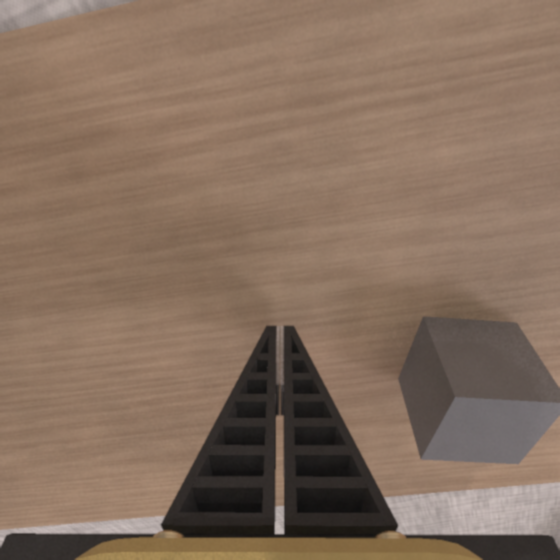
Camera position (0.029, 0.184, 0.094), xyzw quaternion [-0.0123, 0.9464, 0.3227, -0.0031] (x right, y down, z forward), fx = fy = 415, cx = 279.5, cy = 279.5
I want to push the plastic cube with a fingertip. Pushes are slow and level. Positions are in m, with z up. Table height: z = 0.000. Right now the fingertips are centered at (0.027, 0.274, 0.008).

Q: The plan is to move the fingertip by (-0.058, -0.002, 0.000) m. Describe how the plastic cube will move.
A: It slides, and turns clockwise by about 40° (seen from above).

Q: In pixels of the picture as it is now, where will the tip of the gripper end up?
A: (477, 340)

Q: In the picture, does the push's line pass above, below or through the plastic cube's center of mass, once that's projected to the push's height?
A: Above it

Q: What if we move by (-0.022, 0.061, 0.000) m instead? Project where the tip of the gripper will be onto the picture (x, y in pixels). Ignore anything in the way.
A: (331, 453)

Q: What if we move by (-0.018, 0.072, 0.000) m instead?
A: (321, 467)
